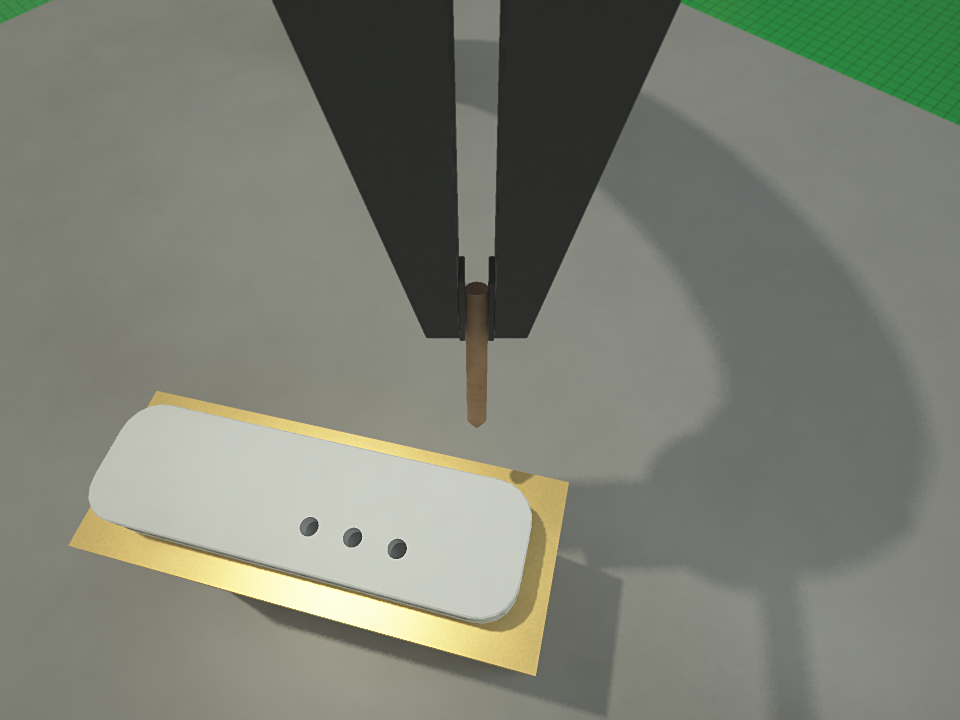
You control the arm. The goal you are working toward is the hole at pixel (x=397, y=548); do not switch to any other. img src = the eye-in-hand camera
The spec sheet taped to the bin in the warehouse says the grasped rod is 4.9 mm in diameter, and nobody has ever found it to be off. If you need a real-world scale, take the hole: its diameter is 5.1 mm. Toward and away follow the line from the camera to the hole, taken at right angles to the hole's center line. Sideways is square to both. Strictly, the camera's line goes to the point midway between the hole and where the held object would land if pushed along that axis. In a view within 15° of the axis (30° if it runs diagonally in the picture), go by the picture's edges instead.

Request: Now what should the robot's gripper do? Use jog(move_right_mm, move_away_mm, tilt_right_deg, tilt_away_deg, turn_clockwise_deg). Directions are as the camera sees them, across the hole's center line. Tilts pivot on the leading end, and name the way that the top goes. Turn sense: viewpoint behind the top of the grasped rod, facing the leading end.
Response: jog(-30.0, -16.4, -10, -17, 0)

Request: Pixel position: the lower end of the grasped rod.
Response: [476, 426]

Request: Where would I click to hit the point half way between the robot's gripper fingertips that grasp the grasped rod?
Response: [476, 327]

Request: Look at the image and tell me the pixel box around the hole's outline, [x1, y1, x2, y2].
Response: [387, 538, 406, 559]

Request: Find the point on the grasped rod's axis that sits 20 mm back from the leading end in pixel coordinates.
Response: [476, 367]

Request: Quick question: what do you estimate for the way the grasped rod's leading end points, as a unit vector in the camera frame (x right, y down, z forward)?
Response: [0.00, 0.75, 0.66]

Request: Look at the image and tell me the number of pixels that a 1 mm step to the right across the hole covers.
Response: 4.0

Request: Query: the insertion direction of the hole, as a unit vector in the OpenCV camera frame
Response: [0.05, 0.48, 0.87]

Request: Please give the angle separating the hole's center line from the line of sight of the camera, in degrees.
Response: 15 degrees

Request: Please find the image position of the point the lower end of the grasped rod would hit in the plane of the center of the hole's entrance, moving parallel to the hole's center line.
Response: [479, 449]
